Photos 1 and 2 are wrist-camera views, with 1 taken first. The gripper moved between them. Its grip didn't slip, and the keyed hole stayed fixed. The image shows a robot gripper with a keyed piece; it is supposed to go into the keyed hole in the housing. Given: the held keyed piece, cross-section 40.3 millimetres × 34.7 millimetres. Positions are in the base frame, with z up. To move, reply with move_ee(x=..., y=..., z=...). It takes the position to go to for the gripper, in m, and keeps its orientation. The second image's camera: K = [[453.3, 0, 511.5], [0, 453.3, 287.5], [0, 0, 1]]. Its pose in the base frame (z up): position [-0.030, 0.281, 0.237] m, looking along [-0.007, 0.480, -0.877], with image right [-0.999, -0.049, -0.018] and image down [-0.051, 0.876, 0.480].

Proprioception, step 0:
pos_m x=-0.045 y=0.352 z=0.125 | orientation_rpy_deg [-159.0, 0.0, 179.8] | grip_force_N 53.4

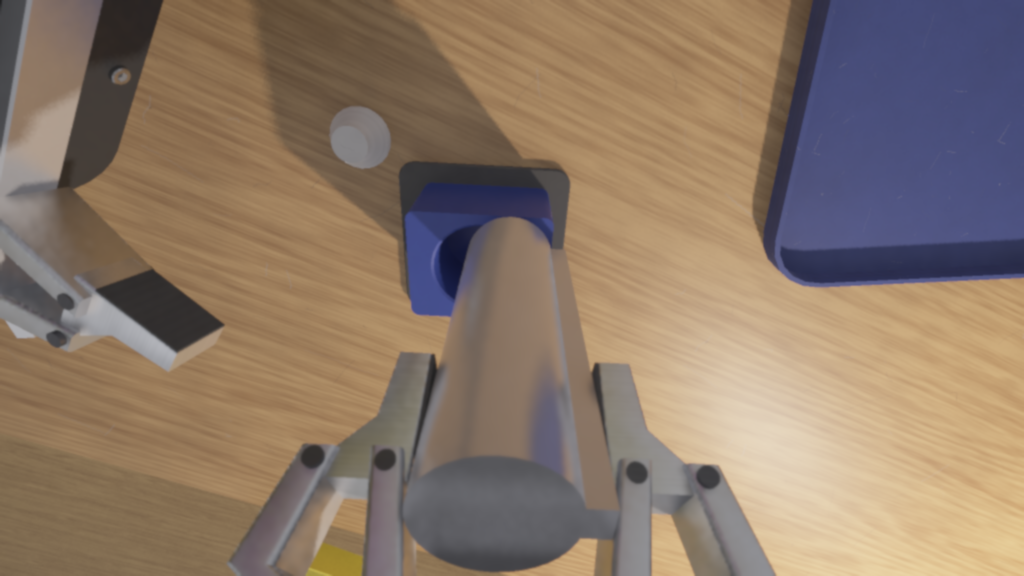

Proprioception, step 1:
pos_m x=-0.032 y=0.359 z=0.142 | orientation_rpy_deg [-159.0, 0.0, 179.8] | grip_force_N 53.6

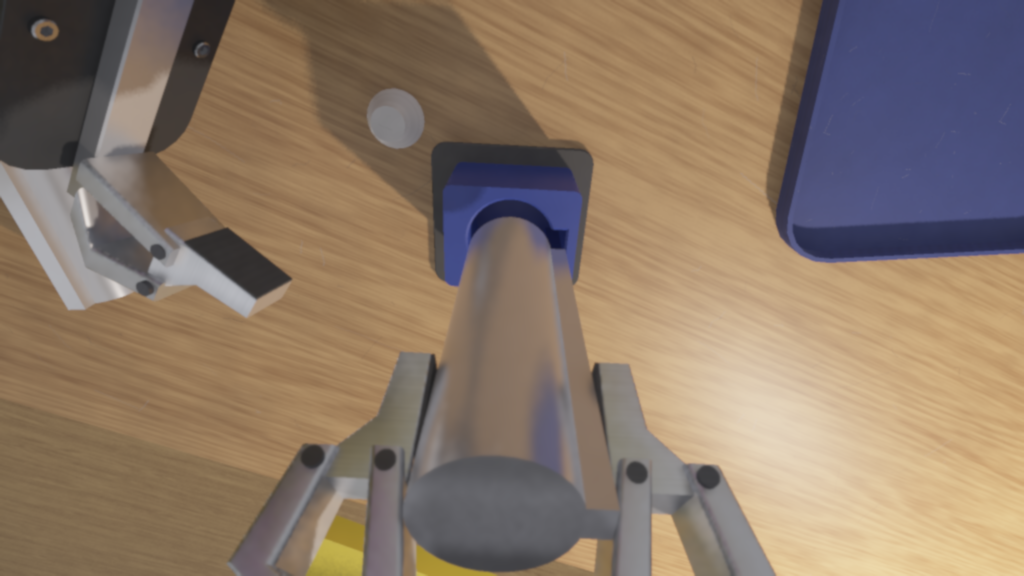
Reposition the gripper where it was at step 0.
move_ee(x=-0.045, y=0.352, z=0.125)
